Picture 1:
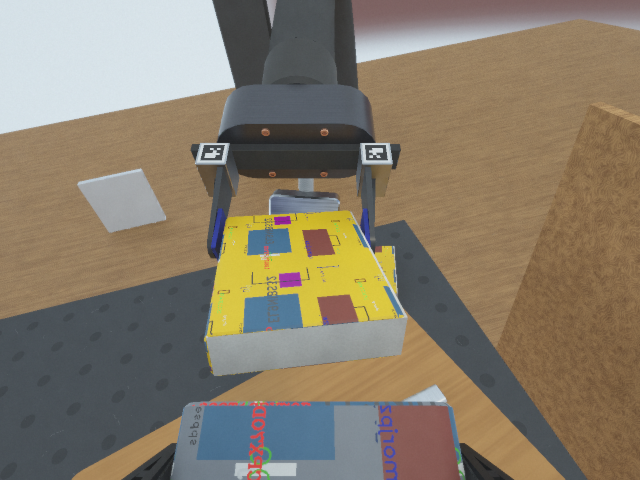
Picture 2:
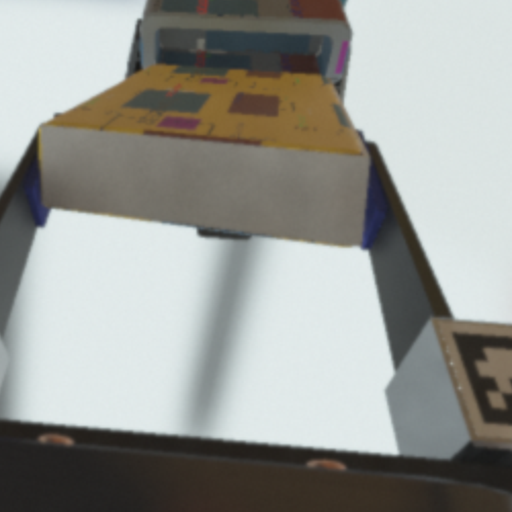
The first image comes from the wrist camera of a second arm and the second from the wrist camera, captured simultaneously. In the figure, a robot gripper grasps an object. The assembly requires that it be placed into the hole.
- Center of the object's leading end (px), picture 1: [309, 346]
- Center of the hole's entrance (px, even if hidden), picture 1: [316, 407]
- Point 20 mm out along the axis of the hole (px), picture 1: [317, 349]
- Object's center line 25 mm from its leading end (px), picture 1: [302, 301]
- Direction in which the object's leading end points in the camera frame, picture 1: [0.15, 0.49, -0.86]
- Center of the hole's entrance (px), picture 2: [241, 54]
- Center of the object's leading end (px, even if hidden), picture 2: [234, 95]
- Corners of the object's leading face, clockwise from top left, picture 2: [149, 65], [329, 77], [325, 127], [147, 112]
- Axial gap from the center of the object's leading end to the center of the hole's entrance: 19.1 mm
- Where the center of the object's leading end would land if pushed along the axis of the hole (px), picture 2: [234, 66]
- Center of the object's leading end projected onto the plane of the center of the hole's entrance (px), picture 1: [308, 405]

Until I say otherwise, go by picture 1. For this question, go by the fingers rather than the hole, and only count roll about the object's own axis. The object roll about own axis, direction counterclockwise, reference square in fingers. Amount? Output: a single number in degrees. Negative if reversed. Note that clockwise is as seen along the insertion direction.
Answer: +1

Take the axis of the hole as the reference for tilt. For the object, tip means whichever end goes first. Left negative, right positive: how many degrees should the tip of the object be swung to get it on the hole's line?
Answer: -8°

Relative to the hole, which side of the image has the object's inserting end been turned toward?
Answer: Right

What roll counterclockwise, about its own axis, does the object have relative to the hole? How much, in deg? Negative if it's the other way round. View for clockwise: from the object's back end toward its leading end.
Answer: +3

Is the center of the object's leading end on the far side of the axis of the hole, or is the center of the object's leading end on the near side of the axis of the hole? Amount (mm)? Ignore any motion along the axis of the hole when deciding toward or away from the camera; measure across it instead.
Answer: 6.5 mm to the near side

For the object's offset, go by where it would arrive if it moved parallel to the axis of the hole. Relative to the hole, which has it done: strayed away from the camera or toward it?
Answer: toward

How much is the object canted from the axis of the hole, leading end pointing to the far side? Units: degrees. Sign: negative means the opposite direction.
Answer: -28

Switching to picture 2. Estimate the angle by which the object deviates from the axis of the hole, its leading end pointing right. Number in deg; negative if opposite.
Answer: +6

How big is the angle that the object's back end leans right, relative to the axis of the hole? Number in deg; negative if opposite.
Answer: -6
